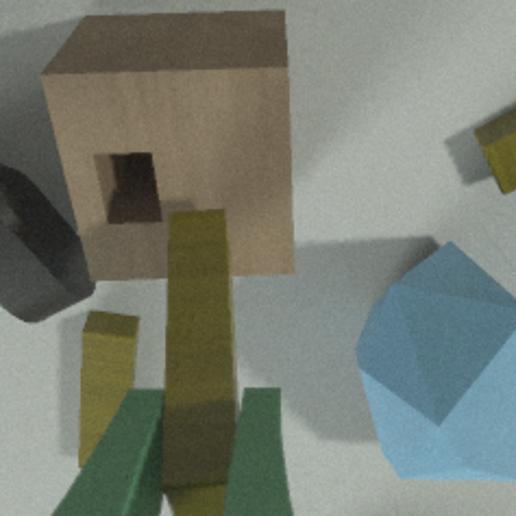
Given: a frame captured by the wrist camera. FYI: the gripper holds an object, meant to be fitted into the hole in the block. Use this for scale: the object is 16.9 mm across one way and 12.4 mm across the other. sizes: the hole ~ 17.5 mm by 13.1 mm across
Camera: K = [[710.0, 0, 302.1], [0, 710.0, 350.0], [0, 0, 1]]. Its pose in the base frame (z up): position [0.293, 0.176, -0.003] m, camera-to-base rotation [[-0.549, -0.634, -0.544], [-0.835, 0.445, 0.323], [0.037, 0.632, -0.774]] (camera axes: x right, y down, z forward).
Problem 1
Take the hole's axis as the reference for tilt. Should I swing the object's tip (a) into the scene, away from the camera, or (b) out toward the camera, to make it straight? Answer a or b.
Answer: a
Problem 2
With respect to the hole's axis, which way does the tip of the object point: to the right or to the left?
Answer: left
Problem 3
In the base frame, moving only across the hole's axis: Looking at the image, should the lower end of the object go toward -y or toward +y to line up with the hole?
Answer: +y
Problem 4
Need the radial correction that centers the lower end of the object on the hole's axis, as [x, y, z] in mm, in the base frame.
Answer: [16.1, 9.0, 0.0]
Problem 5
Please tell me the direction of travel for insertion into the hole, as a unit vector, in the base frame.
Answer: [0.00, 0.00, -1.00]
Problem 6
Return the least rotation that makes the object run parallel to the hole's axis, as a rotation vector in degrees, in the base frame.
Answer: [4, 13, 0]
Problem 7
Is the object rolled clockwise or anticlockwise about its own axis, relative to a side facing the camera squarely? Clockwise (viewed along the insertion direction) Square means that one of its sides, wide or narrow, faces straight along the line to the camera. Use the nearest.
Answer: anticlockwise
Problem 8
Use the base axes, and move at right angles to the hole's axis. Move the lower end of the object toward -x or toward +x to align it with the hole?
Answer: +x
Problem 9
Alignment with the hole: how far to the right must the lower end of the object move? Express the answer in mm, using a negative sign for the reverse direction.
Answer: -18.2
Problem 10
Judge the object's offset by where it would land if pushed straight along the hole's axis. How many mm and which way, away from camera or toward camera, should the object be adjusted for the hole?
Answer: 3.0 mm toward the camera.
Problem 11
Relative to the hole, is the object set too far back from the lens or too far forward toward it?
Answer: Too far back from the lens, 3.0 mm.
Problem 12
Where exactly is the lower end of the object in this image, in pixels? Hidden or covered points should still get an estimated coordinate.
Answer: (201, 236)
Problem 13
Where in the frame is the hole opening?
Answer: (129, 189)
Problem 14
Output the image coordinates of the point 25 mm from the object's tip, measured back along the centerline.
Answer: (202, 319)
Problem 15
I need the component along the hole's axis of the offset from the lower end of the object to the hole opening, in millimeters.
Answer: 7.3
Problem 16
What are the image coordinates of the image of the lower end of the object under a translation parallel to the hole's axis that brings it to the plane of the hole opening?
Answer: (203, 221)
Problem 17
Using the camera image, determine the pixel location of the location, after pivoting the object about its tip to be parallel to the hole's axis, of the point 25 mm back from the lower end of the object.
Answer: (192, 299)
